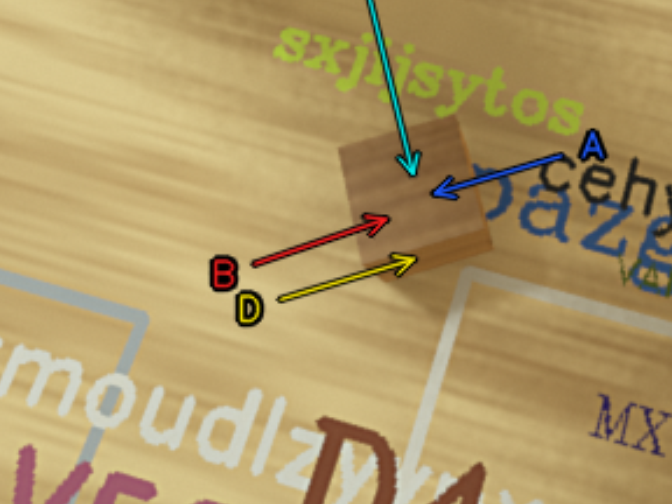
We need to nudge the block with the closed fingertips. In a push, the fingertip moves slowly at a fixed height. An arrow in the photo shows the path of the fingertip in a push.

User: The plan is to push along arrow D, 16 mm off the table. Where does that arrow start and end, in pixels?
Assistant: From (280, 299) to (413, 259)

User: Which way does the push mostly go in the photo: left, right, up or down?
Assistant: right

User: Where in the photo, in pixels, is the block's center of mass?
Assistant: (419, 200)

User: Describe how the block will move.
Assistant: It slides, and turns counterclockwise by about 50° (seen from above).
